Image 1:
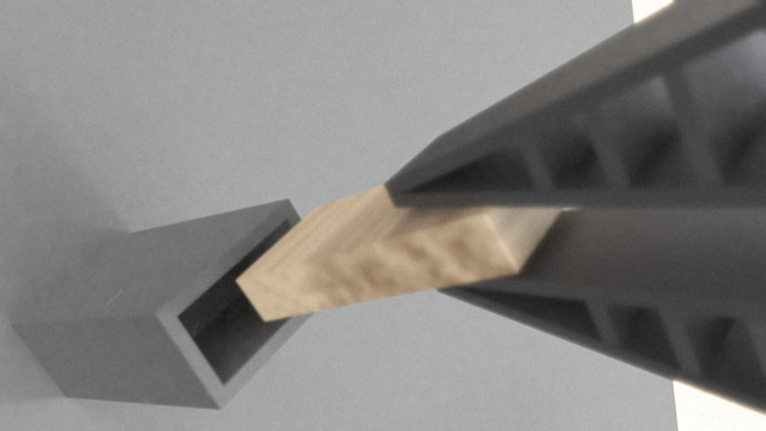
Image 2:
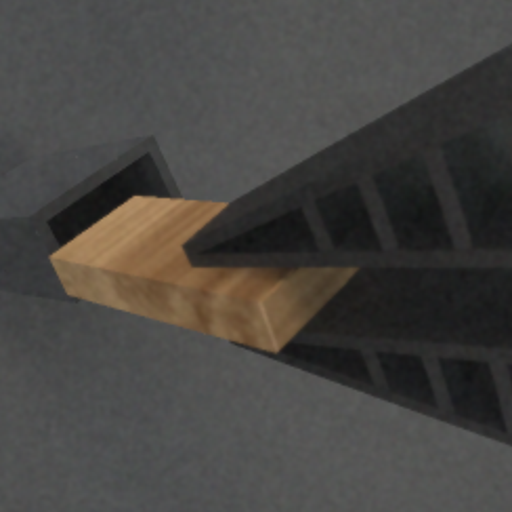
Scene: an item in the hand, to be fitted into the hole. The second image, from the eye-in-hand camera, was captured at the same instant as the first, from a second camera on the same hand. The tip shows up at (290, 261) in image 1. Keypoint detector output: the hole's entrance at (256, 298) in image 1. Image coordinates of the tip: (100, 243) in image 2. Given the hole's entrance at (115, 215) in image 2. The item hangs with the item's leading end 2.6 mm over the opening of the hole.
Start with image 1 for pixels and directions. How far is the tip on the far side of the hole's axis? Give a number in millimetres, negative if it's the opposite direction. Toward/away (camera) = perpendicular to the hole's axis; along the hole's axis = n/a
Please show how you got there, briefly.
Image 1: tip at (290, 261), hole at (256, 298)
Image 2: tip at (100, 243), hole at (115, 215)
Let g be the gap along the axis, d the offset away from image 1's camera, and s the offset downward in image 1
s ≈ -4.6 mm
In image 1 it looks 5.1 mm out along the axis: 0.6 g + 0.8 d + 0.03 s = 5.1
In image 2 it looks -2.5 mm out along the axis: 0.55 g - 0.84 d + 0.04 s = -2.5
Solving: g = 2.7 mm, d = 4.5 mm
Final answer: 4.5

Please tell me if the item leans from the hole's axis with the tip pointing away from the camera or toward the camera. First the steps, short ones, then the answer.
Tip at (290, 261)
30 mm back along its center line: (443, 219)
If it were straight, that would be at (453, 240)
The difference has a component of 6.5 px toward the camera
At about 5.48 px/mm, that's 6.5 / 5.48 = 1.2 mm
Its back end leans asin(1.2 / 30) = 2° that way, so its tip points away from the camera
Final answer: away

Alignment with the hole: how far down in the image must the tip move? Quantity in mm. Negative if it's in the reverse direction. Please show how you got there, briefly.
Tip at (290, 261), hole at (256, 298)
Gap along the axis ≈ 2.6 mm
Pushed straight in, it lands at (279, 263)
Its miss has a component of 32.3 px up in the image
Scale that way ≈ 7.03 px/mm
Offset = 32.3 / 7.03 = 4.6 mm
Final answer: 4.6

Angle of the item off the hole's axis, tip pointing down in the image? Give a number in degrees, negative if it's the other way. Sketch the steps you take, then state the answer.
Tip at (290, 261)
30 mm back along its center line: (443, 219)
If it were straight, that would be at (453, 240)
The difference has a component of 21.3 px up in the image
At about 8.6 px/mm, that's 21.3 / 8.6 = 2.5 mm
Its back end leans asin(2.5 / 30) = 5° that way, so its tip points down in the image
Final answer: 5
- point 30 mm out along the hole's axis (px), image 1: (414, 284)
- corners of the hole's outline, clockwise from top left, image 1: (176, 316), (287, 218), (325, 282), (223, 386)
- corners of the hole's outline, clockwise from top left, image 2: (46, 221), (149, 151), (177, 210), (80, 284)
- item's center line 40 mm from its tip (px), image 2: (293, 276)
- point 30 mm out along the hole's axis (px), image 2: (240, 211)
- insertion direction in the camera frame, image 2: [-0.62, -0.05, 0.78]
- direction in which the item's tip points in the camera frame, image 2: [-0.65, -0.13, 0.75]
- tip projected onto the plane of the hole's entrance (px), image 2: (92, 243)

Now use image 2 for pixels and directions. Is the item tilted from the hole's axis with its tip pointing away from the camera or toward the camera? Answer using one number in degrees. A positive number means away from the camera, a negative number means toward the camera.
-2
